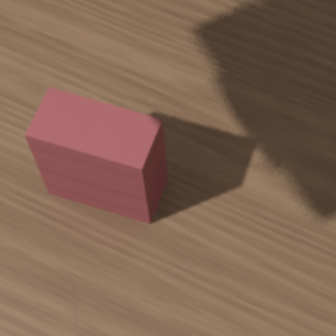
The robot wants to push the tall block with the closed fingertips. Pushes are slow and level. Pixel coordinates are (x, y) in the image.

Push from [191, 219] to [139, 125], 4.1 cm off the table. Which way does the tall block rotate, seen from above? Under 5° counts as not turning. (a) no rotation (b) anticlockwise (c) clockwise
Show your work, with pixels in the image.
In the image, it goes mostly up.
The center of mass is at [101, 158]. Projected to the push's height, it's at [99, 150].
The push's line passes right of the center of mass.
Pushing up, right of the center of mass, turns it counterclockwise.
Answer: b
